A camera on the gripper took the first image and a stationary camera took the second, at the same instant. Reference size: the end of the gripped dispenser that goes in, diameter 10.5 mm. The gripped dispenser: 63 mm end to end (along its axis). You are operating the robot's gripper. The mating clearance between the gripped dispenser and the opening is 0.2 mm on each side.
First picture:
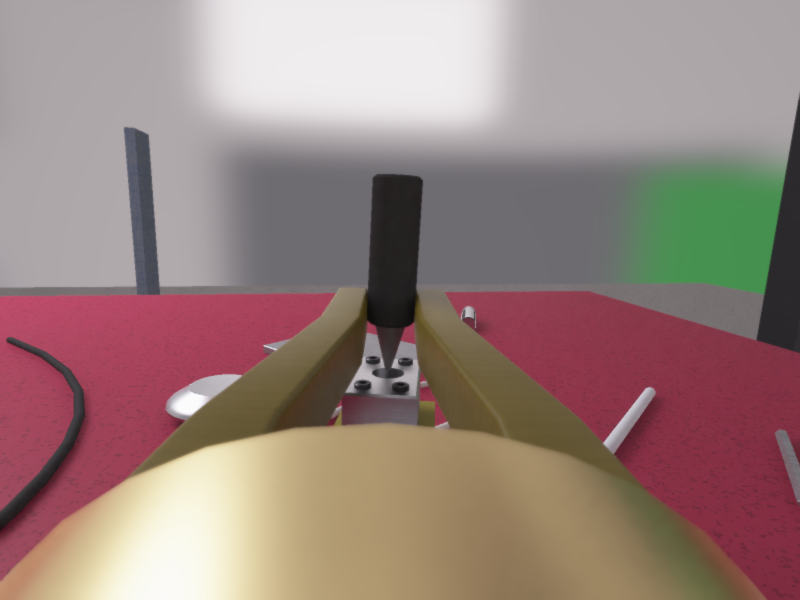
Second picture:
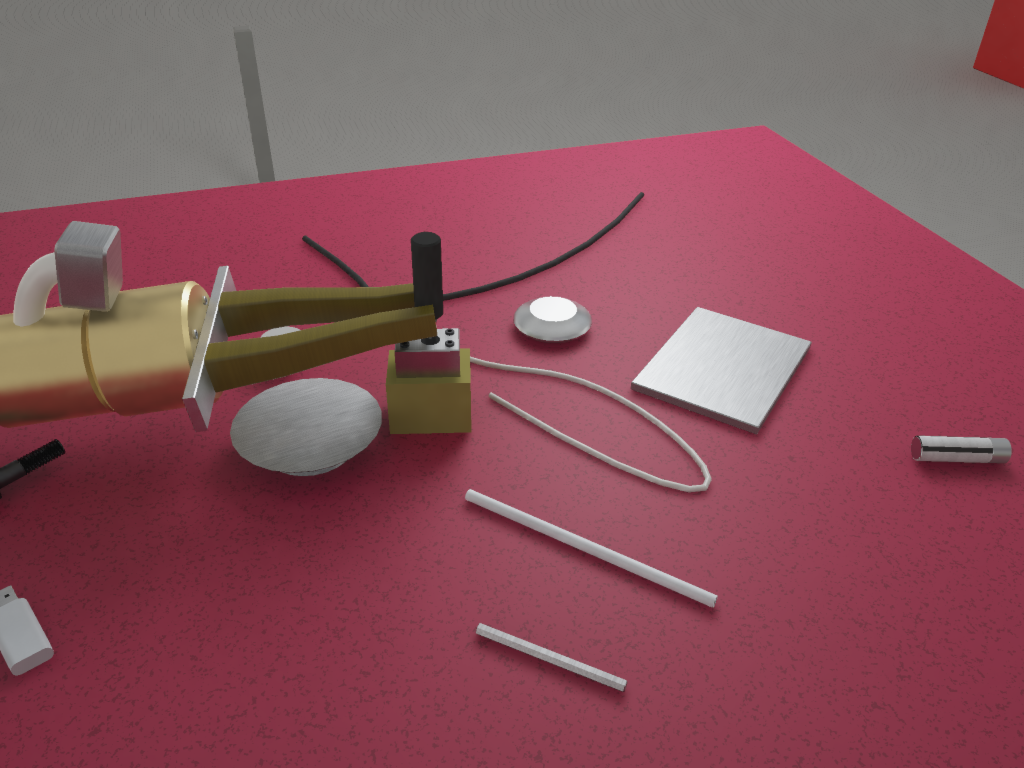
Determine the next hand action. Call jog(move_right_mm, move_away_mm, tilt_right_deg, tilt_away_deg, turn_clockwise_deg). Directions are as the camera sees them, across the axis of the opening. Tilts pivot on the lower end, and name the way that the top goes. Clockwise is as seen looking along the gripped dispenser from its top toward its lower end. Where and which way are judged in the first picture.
jog(0.1, 0.0, -2, 0, 0)
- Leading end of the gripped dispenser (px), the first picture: [387, 369]
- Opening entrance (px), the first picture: [388, 373]
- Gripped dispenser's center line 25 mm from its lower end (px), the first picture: [391, 295]
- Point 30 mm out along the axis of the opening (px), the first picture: [390, 284]
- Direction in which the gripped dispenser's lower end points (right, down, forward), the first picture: [-0.05, 0.98, 0.19]
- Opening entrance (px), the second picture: [430, 339]
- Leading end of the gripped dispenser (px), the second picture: [430, 337]
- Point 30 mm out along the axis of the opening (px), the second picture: [428, 293]
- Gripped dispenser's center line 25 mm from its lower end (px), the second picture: [428, 300]
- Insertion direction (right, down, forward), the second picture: [-0.01, 0.80, 0.60]
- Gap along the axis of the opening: 1 mm
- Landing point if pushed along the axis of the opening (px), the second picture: [430, 339]
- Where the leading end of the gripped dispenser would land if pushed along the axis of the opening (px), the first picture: [387, 373]
